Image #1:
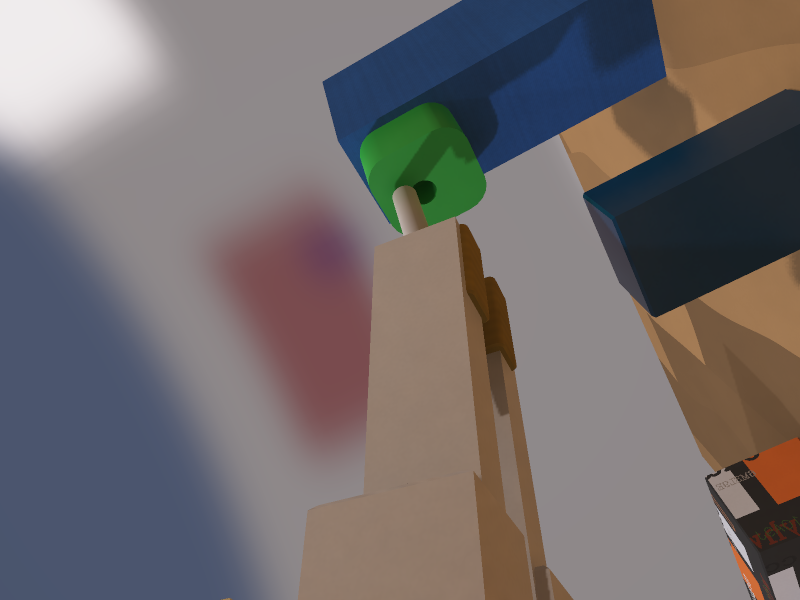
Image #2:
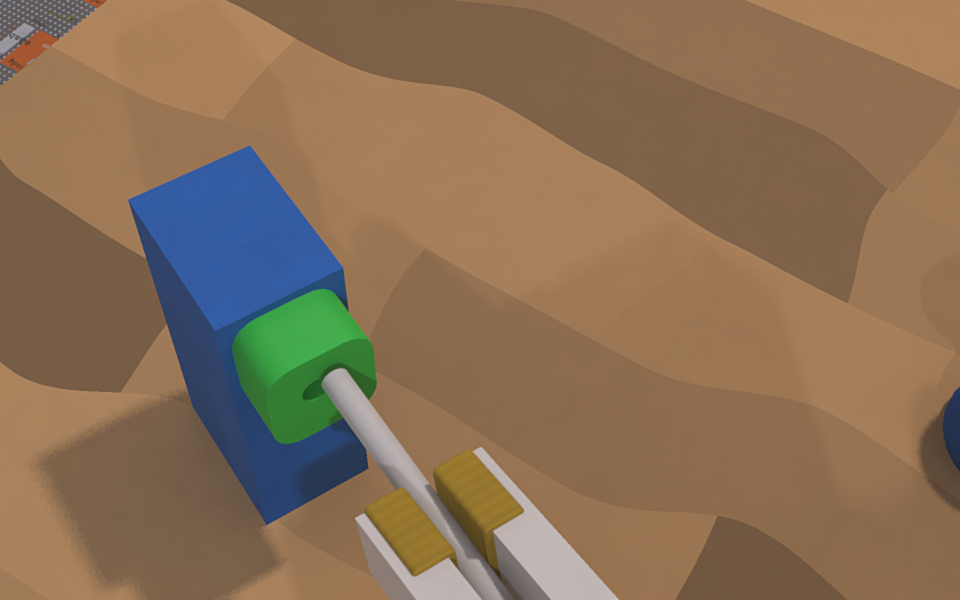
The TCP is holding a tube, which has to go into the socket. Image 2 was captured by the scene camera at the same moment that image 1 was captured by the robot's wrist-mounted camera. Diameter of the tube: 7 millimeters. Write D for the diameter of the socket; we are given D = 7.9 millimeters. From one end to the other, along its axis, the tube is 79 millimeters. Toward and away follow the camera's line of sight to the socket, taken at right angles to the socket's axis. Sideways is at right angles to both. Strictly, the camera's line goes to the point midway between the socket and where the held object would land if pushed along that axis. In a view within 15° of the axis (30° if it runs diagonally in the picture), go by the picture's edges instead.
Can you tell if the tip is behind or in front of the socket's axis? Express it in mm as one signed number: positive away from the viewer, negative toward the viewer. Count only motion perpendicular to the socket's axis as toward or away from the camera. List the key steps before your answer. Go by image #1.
Image #1: tip at (404, 196), socket at (423, 192)
Image #2: tip at (334, 379), socket at (316, 389)
Let g be the gap along the axis, d the offset away from image #1's camera, and s the offset to the right in image #1
s ≈ -5.5 mm
In image #1 it looks -1.2 mm out along the axis: 0.53 g + 0.84 d + 0.02 s = -1.2
In image #2 it looks 0.4 mm out along the axis: 0.85 g - 0.17 d + 0.49 s = 0.4
Solving: g = 3.0 mm, d = -3.2 mm
Final answer: -3.2

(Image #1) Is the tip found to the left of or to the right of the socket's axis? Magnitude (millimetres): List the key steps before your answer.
Tip at (404, 196), socket at (423, 192)
Gap along the axis ≈ 2.9 mm
Pushed straight in, it lands at (402, 191)
Its miss has a component of 19.0 px to the left
Scale that way ≈ 3.47 px/mm
Offset = 19.0 / 3.47 = 5.5 mm
Final answer: left, 5.5 mm

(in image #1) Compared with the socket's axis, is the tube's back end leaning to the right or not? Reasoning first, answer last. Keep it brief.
Tip at (404, 196)
10 mm back along its center line: (410, 215)
If it were straight, that would be at (411, 214)
The difference has a component of 1.0 px to the left
At about 3.68 px/mm, that's 1.0 / 3.68 = 0.3 mm
Its back end leans asin(0.3 / 10) = 2° that way, so its tip points to the right
Final answer: no
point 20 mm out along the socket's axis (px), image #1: (440, 229)
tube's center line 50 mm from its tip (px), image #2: (448, 536)
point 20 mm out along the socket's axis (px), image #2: (359, 450)
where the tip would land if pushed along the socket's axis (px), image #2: (328, 370)
